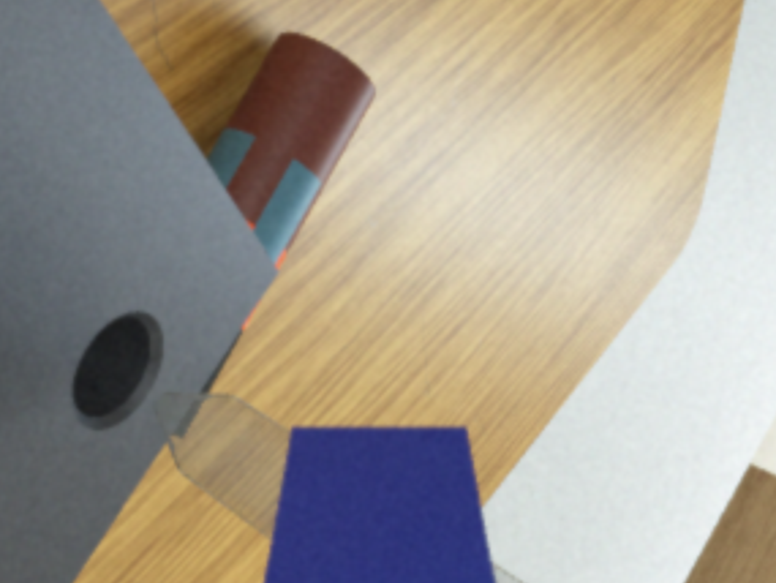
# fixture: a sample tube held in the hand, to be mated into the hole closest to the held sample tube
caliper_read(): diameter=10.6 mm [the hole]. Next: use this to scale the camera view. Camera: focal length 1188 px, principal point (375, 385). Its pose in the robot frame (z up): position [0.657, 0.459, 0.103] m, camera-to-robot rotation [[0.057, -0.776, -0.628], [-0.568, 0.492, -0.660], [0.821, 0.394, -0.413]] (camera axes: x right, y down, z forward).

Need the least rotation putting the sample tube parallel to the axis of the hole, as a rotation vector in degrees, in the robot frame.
[12, -6, 0]

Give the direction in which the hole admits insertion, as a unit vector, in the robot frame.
[0.00, 0.00, -1.00]

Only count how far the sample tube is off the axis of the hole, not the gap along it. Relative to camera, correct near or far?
Near

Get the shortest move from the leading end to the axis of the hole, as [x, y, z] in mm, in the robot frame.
[1.2, 0.1, 0.0]

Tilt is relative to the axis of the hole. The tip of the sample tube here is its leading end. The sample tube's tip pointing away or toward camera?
away

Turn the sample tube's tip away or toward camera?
toward

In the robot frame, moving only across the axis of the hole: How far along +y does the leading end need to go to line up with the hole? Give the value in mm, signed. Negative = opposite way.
0

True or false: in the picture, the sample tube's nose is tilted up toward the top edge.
True
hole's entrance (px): (119, 371)
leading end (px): (163, 403)
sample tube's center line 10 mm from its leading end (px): (227, 448)
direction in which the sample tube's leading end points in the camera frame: [-0.69, -0.40, 0.60]
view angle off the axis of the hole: 54.5°
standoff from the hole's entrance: 5 mm
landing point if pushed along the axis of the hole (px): (121, 380)
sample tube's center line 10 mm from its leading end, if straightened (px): (244, 446)
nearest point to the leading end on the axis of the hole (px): (161, 393)
